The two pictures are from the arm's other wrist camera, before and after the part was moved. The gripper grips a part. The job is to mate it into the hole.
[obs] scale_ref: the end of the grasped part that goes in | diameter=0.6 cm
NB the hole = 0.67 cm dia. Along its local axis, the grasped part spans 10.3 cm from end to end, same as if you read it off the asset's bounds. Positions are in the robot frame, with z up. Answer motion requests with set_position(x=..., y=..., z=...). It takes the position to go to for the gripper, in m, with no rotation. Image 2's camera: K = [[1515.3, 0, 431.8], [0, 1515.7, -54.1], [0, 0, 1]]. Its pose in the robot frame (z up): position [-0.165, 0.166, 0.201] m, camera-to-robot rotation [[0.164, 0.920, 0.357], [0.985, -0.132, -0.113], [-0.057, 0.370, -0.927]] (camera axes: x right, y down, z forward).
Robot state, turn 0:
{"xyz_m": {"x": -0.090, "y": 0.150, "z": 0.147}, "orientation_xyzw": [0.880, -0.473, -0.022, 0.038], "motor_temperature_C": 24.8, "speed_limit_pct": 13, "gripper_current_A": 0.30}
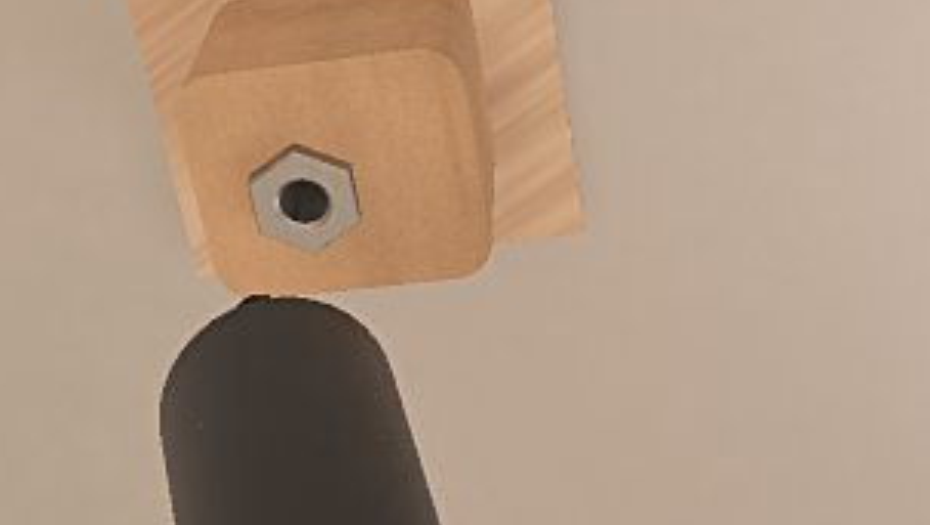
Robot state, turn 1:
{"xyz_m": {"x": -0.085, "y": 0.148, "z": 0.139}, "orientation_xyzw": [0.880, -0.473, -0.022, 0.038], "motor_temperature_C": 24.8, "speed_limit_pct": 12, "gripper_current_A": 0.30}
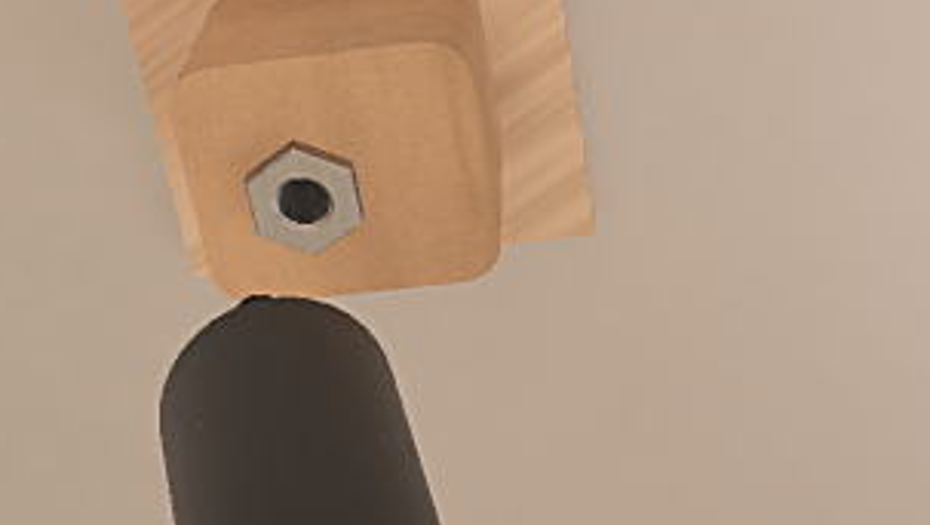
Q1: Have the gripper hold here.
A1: set_position(x=-0.085, y=0.148, z=0.139)
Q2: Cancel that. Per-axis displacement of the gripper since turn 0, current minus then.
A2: {"x": 0.005, "y": -0.002, "z": -0.008}
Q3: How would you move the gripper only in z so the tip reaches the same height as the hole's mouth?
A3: set_position(x=-0.085, y=0.148, z=0.113)
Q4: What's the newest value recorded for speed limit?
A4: 12%
